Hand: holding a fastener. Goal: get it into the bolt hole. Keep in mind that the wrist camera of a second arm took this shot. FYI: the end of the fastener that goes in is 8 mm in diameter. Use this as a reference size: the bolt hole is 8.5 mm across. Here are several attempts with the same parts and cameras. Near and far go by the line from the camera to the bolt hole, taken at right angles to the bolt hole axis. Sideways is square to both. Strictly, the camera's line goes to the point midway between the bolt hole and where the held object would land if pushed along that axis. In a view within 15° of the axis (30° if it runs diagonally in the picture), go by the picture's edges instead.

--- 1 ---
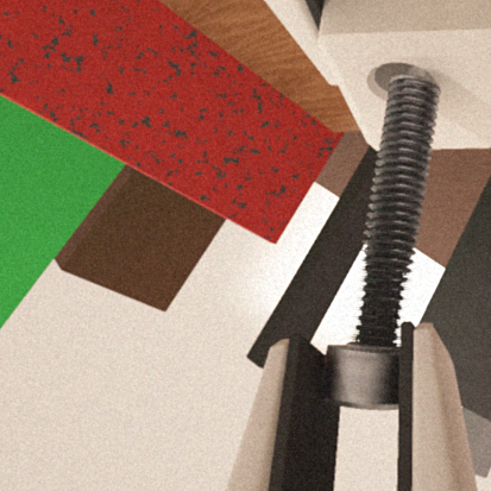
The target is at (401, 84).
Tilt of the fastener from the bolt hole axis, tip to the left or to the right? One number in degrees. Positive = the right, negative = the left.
4
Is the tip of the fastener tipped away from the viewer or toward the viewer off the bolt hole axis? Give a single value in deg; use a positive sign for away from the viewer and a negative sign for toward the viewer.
-14

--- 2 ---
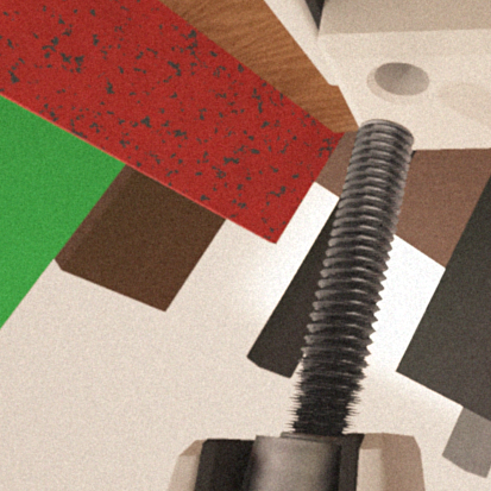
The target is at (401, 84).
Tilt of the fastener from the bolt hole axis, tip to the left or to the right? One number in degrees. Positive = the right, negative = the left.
6
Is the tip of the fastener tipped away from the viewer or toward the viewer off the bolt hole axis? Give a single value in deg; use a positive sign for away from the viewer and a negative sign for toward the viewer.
-1

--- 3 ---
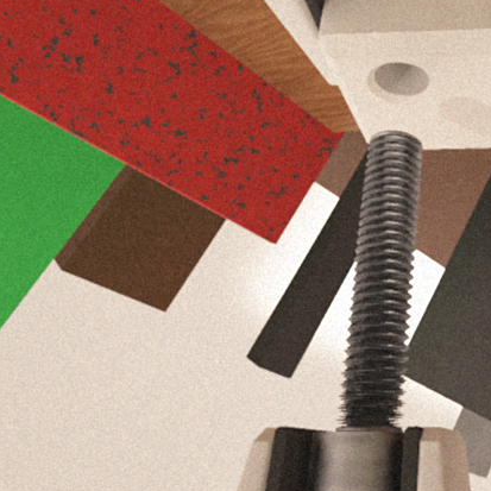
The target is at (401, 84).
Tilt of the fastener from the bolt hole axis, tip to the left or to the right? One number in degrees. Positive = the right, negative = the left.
0
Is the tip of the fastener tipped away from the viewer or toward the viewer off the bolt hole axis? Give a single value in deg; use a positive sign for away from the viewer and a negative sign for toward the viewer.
0

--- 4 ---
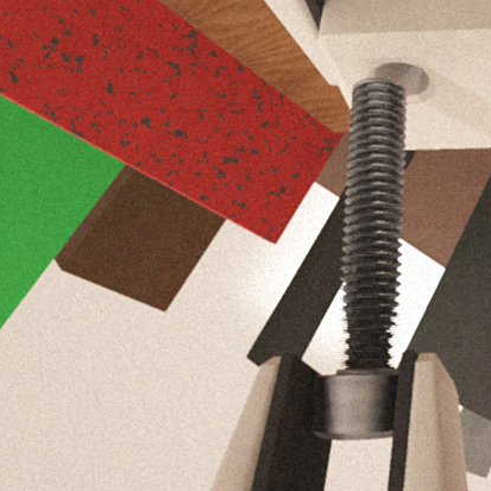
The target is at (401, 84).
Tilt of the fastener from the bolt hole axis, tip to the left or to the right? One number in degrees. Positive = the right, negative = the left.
-3
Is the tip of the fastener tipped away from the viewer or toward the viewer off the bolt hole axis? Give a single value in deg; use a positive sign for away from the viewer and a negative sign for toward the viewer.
-9

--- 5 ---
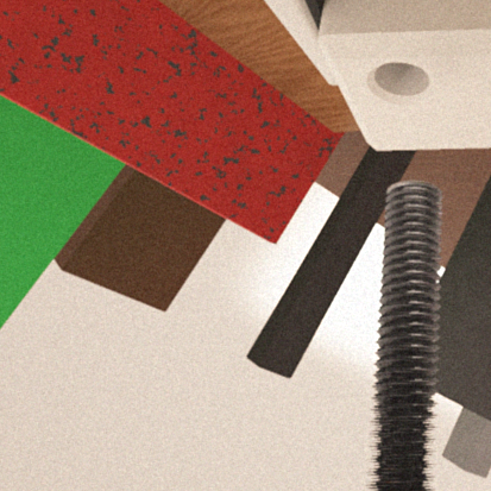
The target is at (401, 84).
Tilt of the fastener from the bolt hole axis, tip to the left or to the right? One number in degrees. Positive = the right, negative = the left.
-1
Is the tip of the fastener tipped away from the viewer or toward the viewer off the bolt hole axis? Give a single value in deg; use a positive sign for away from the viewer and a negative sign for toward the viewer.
0

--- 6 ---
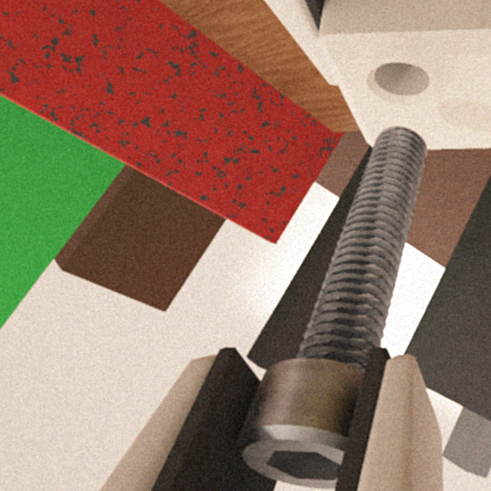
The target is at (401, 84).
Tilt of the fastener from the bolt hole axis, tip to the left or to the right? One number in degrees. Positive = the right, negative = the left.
7
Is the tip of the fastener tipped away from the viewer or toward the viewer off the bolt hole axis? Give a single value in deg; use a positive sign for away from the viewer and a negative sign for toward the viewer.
21

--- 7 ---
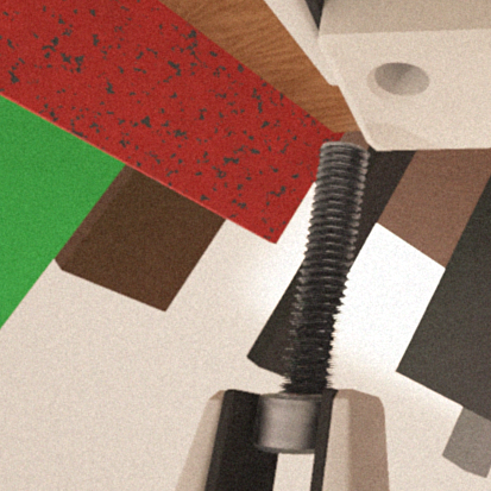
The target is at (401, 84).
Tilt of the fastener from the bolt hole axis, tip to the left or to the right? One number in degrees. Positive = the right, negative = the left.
2
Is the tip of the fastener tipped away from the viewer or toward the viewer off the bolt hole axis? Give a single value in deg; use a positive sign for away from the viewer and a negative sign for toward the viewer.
-10

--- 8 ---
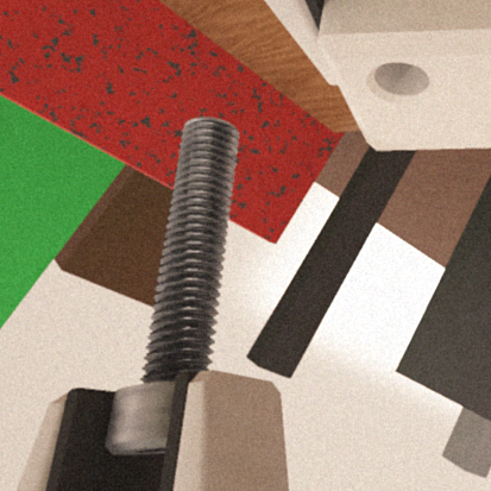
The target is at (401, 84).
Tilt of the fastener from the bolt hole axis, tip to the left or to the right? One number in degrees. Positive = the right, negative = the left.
-6
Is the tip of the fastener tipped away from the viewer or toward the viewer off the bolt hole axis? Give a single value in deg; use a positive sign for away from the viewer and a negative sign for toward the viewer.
3
